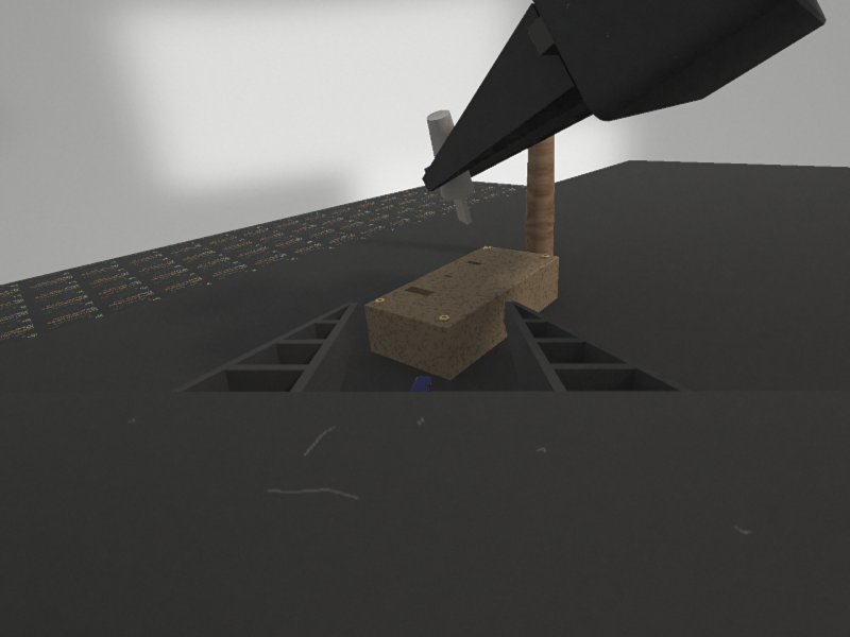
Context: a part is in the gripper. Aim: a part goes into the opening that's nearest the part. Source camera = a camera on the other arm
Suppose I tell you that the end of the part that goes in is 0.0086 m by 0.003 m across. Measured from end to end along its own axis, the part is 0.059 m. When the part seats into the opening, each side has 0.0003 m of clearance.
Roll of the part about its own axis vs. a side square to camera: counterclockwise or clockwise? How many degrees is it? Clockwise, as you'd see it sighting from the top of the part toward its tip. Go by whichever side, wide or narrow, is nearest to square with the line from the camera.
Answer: Hard to tell from this view: probably between 15 deg counterclockwise and 47 deg counterclockwise. A closer look or another angle would help.
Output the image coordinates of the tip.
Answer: [465, 221]
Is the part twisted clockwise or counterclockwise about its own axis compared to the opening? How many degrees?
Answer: Can't tell exactly from this view: probably between 42 deg clockwise and 10 deg clockwise. I'd look again from closer, or from another side.
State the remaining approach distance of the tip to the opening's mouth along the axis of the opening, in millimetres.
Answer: 24 mm
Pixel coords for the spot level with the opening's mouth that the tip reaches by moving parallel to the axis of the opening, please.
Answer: [467, 261]
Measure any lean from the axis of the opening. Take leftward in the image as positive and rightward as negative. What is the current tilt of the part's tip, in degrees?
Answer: -10°
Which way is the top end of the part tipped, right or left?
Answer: It's tipped left.
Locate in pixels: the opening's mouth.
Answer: [474, 263]
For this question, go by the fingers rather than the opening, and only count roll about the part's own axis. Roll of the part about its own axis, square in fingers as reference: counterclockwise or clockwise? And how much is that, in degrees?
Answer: Hard to tell from this view: somewhere between 38 deg clockwise and 6 deg clockwise. A closer look or another angle would help.
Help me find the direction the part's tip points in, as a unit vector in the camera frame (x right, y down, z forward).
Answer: [0.27, 0.72, 0.64]
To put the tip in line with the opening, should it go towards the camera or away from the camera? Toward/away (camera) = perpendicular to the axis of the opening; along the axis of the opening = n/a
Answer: Towards
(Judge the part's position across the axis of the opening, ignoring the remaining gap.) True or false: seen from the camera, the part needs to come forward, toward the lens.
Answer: True
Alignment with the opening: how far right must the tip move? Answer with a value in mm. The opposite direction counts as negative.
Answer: 4
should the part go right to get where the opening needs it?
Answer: yes
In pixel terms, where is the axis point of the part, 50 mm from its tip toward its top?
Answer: [442, 133]
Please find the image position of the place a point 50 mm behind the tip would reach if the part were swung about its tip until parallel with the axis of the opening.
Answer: [461, 123]
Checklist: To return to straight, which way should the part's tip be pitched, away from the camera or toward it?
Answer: The tip should be pitched 17° toward the camera.
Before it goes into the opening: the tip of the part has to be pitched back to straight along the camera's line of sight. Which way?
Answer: Toward the lens
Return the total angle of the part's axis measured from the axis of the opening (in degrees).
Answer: 20 deg
